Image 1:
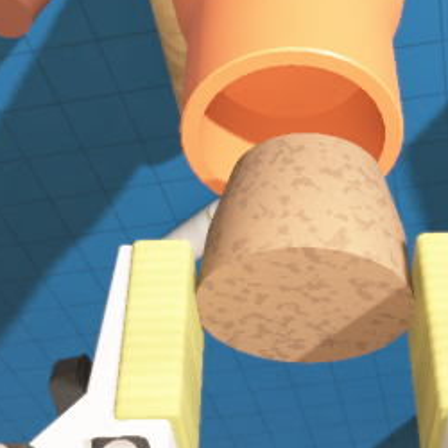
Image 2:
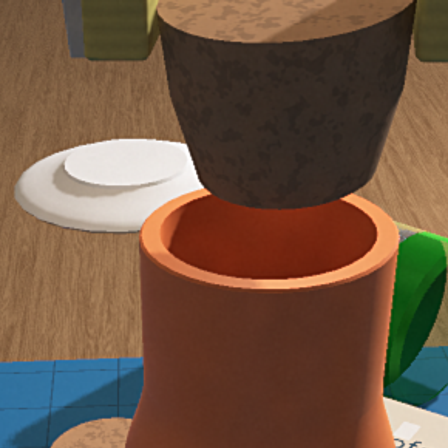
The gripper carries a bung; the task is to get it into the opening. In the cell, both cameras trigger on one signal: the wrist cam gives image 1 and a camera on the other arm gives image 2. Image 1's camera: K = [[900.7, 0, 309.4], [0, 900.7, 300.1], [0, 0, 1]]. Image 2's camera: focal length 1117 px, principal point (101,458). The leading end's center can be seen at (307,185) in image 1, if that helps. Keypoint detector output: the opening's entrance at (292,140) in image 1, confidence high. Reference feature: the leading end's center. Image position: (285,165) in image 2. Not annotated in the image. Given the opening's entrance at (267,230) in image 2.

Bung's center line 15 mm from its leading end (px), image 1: (305,261)
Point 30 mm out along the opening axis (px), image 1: (295,278)
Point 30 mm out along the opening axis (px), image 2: (275,17)
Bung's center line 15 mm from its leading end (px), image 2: (285,60)
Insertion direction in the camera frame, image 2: [0.05, 0.81, 0.59]
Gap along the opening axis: 10 mm
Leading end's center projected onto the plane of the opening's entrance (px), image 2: (282,232)
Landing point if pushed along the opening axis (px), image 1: (305,142)

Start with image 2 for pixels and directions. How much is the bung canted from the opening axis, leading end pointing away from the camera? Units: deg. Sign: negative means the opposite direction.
5.4

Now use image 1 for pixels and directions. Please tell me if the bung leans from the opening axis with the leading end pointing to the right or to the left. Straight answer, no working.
Right

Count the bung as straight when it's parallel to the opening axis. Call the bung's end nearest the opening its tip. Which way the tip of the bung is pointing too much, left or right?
It points too much to the right.

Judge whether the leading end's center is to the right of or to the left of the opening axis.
Right

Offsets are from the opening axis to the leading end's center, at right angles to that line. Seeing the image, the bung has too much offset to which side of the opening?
The right
